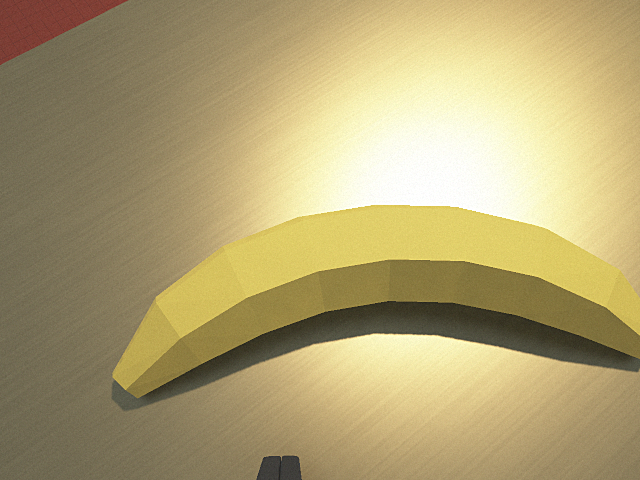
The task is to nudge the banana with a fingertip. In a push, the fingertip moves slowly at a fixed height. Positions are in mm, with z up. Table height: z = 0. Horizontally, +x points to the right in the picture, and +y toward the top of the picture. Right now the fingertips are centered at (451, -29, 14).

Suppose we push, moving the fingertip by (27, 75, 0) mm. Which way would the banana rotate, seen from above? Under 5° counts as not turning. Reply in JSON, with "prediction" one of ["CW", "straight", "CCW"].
{"prediction": "CW"}

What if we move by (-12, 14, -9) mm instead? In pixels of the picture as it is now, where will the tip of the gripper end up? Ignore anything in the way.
(242, 411)
